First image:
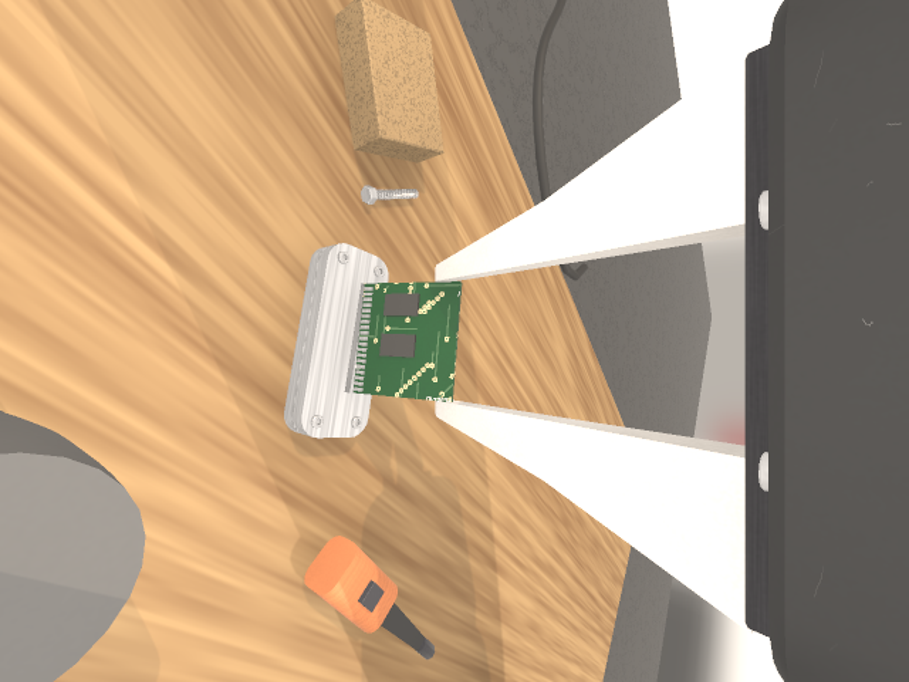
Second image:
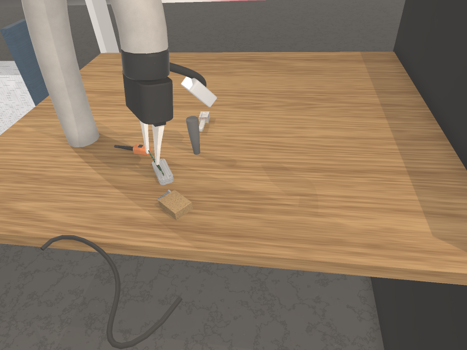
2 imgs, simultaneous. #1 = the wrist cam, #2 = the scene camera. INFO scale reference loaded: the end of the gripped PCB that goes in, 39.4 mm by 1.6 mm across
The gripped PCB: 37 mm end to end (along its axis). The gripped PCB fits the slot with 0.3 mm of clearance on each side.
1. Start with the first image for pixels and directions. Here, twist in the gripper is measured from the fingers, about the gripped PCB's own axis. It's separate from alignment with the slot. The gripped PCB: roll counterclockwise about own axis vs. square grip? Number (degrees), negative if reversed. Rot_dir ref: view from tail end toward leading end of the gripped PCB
-7
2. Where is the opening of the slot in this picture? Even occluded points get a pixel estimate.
(355, 337)
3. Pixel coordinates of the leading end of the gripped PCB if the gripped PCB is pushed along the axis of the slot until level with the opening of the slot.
(355, 337)
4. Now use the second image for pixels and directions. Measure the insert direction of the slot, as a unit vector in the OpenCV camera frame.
[0.06, 0.77, 0.63]
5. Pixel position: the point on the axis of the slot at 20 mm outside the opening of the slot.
(159, 161)
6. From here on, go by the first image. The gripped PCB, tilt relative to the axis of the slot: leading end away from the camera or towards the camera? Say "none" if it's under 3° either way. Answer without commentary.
towards
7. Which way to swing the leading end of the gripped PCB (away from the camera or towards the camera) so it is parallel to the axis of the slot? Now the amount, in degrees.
away, 18°
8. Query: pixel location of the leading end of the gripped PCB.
(359, 337)
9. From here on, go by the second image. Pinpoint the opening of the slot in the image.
(161, 170)
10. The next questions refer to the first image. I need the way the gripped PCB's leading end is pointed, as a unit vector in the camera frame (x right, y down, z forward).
[-0.93, -0.03, 0.36]
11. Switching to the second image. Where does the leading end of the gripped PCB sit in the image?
(160, 168)
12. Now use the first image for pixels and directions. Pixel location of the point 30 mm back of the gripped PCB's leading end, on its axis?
(436, 340)
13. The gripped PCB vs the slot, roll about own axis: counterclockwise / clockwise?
counterclockwise
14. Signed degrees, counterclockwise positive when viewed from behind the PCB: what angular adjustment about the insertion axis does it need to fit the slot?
-2
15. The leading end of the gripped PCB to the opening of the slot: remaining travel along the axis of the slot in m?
0.0024 m
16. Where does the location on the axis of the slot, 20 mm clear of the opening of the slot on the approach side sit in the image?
(392, 337)
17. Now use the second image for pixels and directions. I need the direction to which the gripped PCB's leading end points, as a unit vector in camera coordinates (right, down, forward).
[0.32, 0.63, 0.71]
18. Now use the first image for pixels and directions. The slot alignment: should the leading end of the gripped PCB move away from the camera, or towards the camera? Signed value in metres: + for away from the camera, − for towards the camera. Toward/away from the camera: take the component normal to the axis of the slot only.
0.0000
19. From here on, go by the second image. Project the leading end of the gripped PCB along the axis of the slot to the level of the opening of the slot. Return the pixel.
(161, 169)
